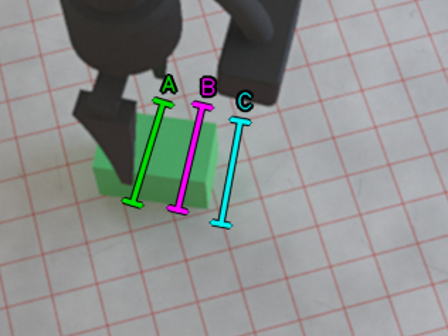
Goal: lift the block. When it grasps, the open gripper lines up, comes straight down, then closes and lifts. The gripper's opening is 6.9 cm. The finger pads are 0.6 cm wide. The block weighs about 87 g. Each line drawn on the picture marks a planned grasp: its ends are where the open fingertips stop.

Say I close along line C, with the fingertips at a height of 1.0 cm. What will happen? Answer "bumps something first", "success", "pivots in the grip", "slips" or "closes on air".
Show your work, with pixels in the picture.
Open fingertips: (220, 224) and (240, 121)
Way in: clear.
Between the pads: nothing. They close 0.7 cm to the side of it.
Answer: closes on air
